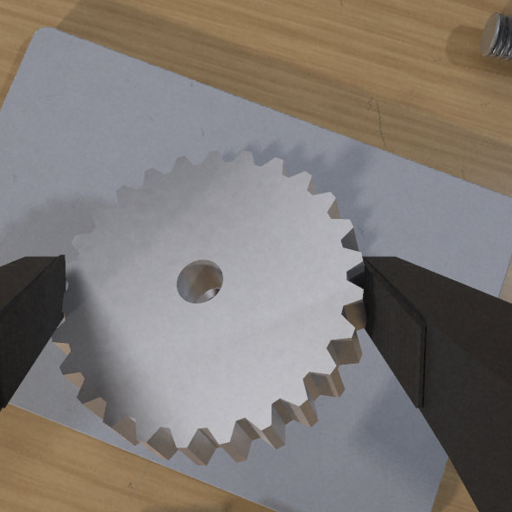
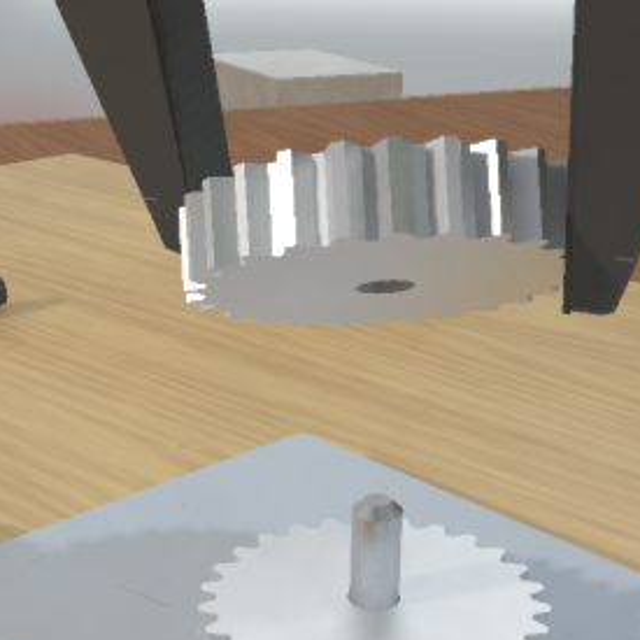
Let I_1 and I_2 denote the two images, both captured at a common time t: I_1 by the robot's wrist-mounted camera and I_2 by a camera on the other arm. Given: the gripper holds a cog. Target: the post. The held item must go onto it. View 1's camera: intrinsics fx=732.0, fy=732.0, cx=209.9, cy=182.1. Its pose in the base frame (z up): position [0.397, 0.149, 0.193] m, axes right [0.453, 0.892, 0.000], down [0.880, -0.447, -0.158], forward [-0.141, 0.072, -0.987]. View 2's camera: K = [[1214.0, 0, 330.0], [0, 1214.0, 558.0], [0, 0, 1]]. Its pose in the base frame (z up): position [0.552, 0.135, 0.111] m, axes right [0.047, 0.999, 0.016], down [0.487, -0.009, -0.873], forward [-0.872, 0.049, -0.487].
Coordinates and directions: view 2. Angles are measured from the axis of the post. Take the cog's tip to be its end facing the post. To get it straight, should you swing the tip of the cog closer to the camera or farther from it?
farther
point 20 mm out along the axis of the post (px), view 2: x=383, y=365
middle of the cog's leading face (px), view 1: x=216, y=308
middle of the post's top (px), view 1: x=215, y=305
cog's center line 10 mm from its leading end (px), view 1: x=200, y=282
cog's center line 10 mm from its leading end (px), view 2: x=380, y=209
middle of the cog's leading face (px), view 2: x=385, y=286
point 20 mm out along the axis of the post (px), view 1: x=216, y=306
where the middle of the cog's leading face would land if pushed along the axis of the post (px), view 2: x=376, y=500
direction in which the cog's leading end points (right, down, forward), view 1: [0.27, 0.55, 0.79]
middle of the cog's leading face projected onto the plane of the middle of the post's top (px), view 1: x=215, y=306
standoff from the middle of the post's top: 31 mm
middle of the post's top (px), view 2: x=377, y=499
